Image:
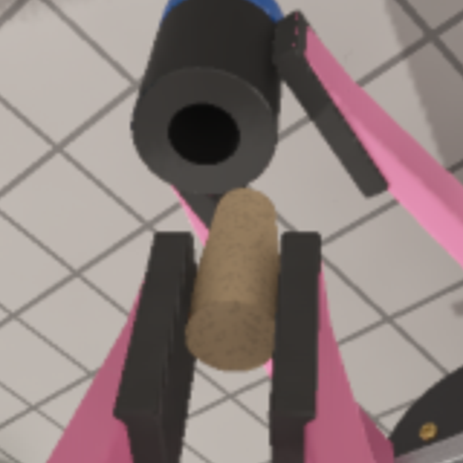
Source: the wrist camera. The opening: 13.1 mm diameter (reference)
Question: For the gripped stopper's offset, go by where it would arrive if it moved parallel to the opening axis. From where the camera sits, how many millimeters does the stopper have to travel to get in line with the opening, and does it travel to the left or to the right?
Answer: 9.1 mm, to the left
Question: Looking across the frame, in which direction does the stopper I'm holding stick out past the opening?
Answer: To the right.
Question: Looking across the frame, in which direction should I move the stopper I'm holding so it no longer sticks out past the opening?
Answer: To the left.
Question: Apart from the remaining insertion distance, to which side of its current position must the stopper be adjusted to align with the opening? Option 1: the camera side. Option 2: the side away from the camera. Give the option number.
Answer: 2
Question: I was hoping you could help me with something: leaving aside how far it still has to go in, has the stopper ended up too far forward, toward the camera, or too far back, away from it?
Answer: forward
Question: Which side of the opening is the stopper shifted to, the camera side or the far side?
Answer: The camera side, 2.0 mm.
